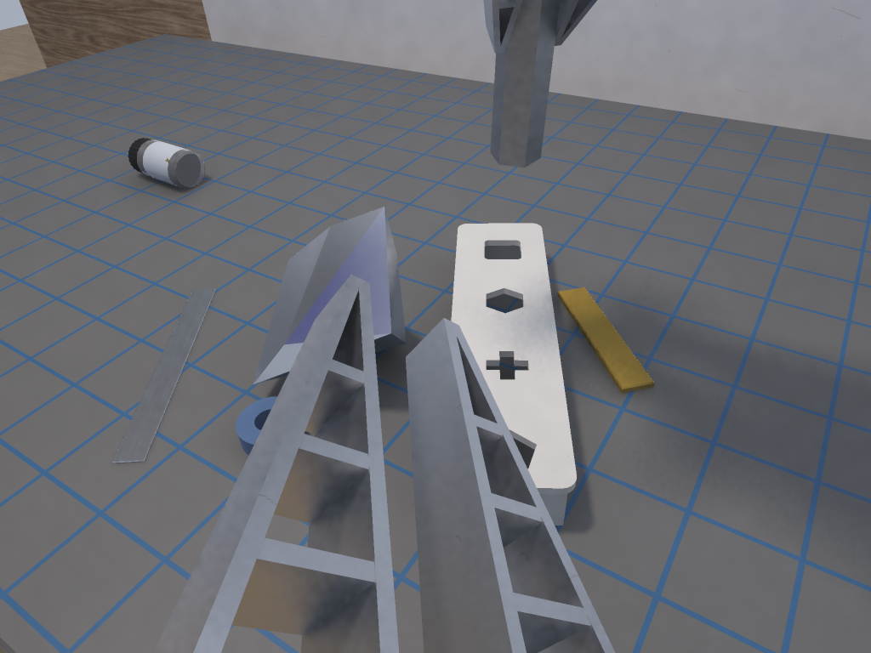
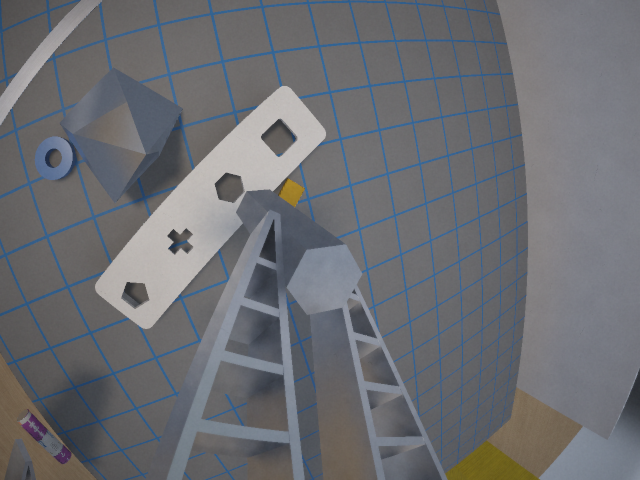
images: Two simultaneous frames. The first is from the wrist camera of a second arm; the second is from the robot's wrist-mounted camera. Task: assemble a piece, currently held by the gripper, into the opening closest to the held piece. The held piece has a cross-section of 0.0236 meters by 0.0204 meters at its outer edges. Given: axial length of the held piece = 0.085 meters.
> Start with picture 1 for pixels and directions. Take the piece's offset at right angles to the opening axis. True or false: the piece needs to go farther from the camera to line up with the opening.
True
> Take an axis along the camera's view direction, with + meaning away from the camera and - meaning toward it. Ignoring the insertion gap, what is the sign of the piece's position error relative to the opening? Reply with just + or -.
-
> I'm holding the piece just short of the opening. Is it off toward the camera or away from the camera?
It's off toward the camera.
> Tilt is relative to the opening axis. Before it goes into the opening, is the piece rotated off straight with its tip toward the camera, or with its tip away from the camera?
It's rotated with its tip away from the camera.
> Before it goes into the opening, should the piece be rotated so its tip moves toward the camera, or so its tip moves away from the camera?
It should be rotated so its tip moves toward the camera.
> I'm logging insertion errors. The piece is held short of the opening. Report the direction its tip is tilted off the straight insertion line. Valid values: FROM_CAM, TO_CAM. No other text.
FROM_CAM
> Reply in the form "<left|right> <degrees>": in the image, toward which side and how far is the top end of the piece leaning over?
right 3
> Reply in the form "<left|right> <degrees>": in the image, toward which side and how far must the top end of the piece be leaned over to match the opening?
left 3
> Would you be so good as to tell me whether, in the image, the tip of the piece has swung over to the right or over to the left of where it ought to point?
It has swung 3° over to the left.
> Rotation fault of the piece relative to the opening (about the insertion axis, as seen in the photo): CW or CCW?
CCW
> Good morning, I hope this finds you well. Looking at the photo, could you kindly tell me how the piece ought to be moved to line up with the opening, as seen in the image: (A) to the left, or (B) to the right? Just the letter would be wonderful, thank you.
A
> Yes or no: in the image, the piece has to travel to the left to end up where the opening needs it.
Yes
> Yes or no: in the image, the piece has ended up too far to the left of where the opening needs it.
No
